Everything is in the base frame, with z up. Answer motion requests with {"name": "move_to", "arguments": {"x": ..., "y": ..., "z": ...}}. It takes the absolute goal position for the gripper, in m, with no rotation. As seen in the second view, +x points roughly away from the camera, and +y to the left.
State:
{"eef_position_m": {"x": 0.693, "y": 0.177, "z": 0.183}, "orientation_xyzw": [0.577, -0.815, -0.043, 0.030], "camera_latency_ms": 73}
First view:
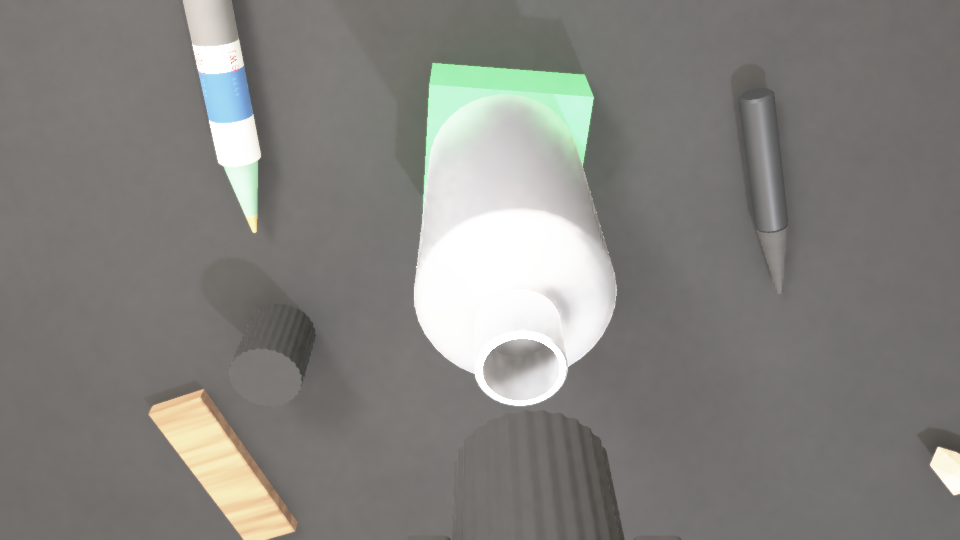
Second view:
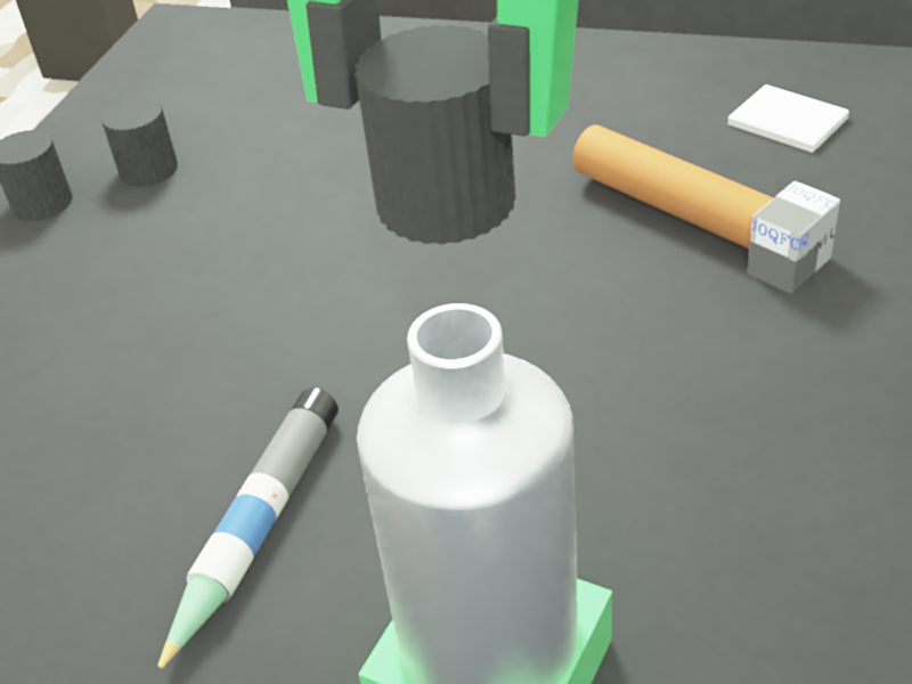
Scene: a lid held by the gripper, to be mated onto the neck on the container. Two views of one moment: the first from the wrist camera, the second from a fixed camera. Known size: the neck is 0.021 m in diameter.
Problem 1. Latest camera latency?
73 ms
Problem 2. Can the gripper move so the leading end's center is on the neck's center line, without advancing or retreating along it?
{"name": "move_to", "arguments": {"x": 0.690, "y": 0.178, "z": 0.183}}
